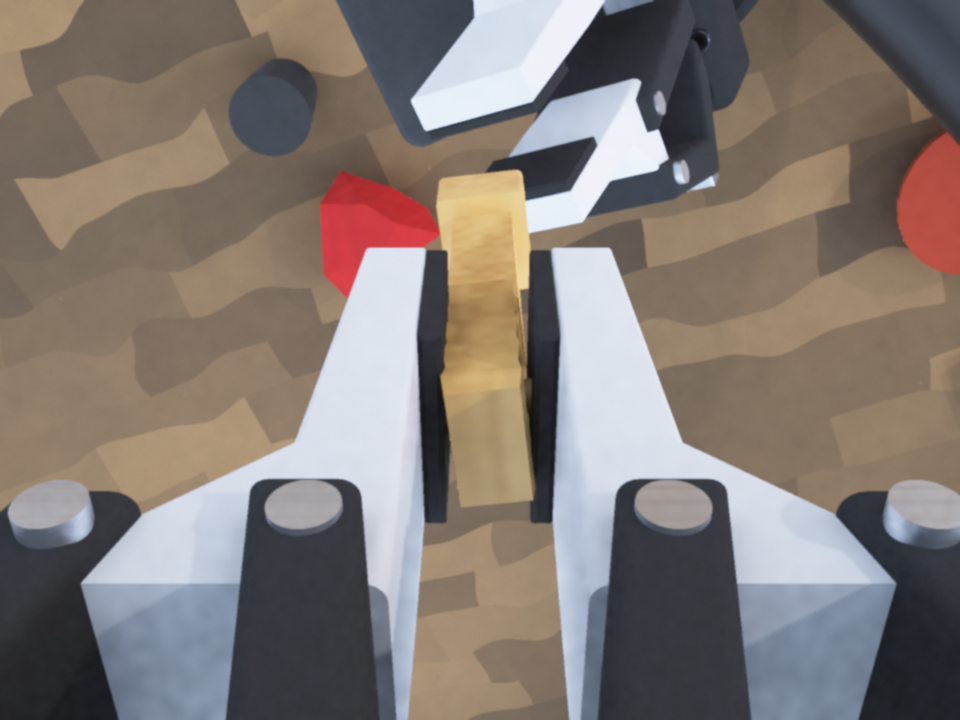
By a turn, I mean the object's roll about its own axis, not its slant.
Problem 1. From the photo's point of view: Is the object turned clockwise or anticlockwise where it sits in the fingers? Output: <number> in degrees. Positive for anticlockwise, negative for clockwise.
7
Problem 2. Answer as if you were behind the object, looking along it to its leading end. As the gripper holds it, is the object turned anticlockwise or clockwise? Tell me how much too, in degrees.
anticlockwise, 7 degrees
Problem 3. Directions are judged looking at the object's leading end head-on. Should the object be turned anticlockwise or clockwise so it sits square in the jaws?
anticlockwise
